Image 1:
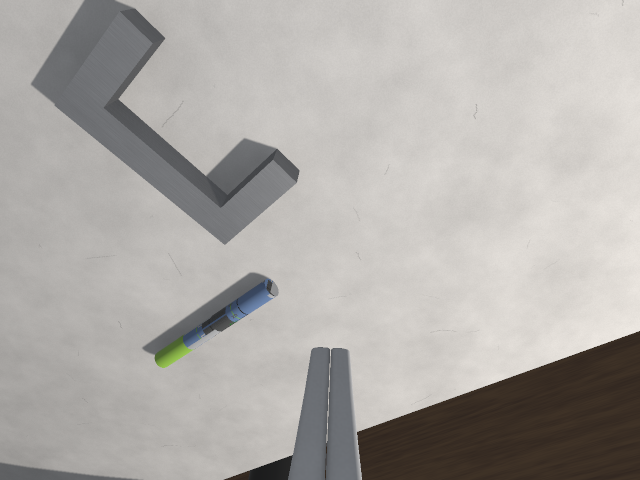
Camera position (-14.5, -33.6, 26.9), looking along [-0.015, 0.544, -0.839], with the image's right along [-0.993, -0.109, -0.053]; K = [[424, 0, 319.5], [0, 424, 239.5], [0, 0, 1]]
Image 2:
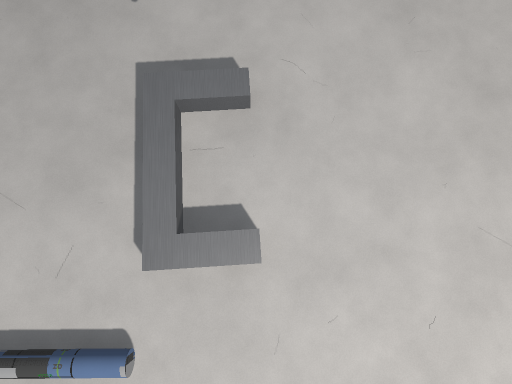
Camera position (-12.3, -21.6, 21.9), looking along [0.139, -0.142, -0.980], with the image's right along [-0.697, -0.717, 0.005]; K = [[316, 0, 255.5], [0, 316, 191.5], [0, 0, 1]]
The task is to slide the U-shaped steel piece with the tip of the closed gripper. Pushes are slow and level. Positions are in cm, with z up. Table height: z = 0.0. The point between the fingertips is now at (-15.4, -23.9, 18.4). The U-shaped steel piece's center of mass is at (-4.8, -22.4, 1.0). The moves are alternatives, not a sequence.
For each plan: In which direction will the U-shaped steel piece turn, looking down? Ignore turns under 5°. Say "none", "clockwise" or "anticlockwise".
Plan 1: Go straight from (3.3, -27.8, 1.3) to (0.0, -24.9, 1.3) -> none
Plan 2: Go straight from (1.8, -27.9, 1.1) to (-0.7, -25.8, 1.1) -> none
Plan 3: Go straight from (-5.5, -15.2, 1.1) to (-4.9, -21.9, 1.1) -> anticlockwise
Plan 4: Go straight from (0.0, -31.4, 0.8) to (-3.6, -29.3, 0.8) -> clockwise
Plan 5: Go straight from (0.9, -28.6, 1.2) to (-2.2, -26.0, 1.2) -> none
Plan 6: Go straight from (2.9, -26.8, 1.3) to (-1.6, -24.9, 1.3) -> none
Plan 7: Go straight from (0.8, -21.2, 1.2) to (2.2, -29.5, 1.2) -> clockwise
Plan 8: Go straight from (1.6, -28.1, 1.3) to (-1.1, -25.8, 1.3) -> none
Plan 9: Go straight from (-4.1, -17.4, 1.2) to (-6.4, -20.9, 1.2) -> anticlockwise
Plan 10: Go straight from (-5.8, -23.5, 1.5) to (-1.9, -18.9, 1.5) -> none
